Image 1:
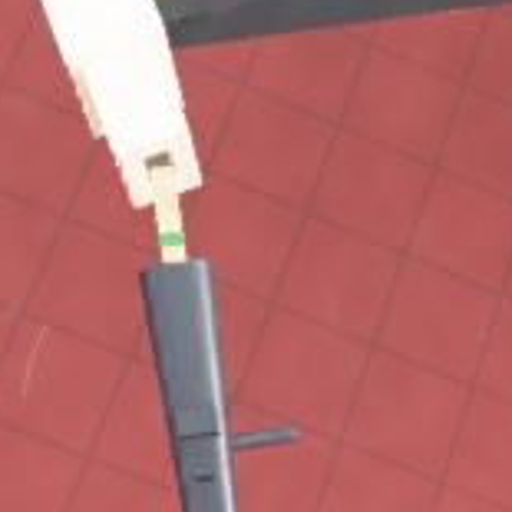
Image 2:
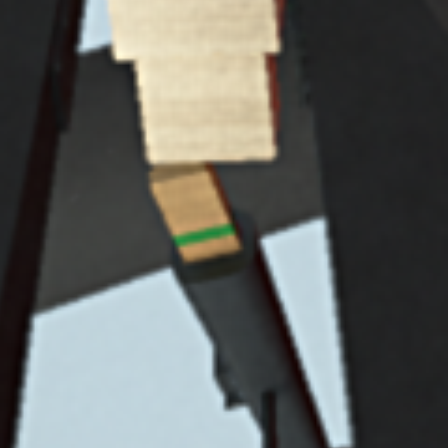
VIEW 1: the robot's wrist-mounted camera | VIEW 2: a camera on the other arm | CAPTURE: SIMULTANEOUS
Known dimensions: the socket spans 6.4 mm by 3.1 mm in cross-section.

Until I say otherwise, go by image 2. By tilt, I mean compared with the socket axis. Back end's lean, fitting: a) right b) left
a
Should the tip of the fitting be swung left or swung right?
It should be swung right.
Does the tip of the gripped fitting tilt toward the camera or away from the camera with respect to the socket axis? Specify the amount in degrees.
Toward, 10.3°
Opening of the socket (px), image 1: (160, 171)
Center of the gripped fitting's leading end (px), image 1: (163, 177)
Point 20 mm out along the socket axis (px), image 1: (218, 321)
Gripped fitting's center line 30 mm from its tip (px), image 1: (201, 446)
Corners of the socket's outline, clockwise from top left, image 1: (142, 159), (168, 150), (177, 181), (152, 190)
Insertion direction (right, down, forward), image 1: [-0.35, -0.89, 0.31]
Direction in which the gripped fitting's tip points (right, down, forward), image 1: [-0.15, -0.98, 0.13]
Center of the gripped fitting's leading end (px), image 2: (179, 168)
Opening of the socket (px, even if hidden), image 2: (216, 136)
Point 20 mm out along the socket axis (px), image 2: (236, 312)
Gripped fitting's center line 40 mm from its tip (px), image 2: (292, 425)
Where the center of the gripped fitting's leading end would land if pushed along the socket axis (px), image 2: (175, 137)
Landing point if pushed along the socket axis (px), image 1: (153, 151)
